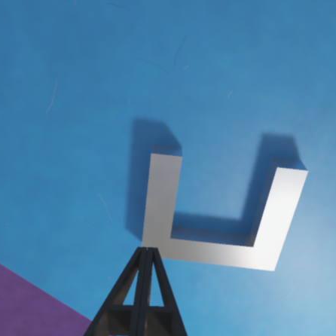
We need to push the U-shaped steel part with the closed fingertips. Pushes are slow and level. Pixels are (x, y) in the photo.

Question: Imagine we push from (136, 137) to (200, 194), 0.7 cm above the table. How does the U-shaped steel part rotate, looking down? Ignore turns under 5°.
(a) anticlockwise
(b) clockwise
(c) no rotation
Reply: b
